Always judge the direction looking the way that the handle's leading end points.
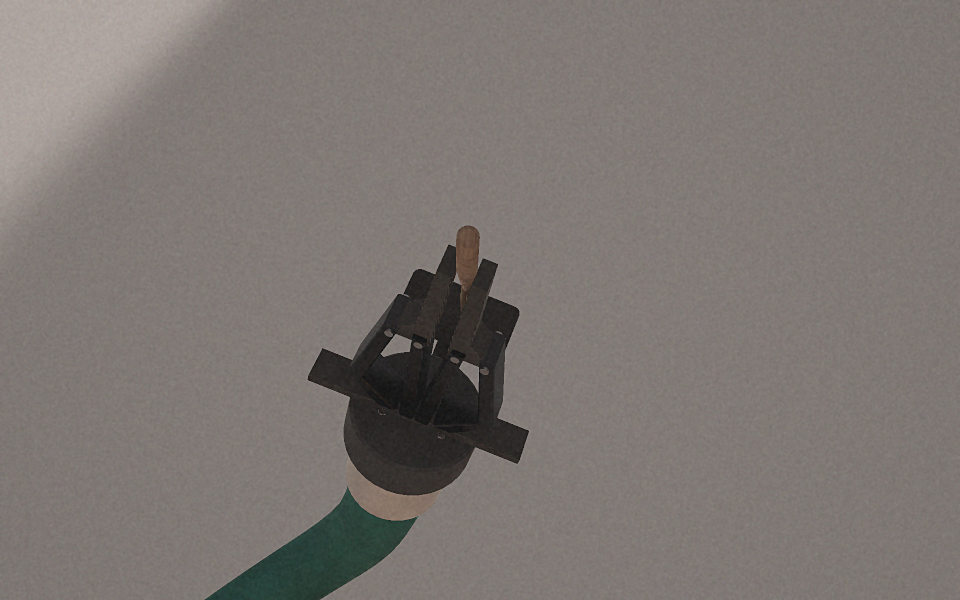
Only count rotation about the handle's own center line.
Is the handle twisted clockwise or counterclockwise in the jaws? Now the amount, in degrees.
Clockwise, 18 degrees

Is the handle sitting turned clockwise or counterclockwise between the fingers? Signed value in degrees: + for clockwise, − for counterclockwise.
+18
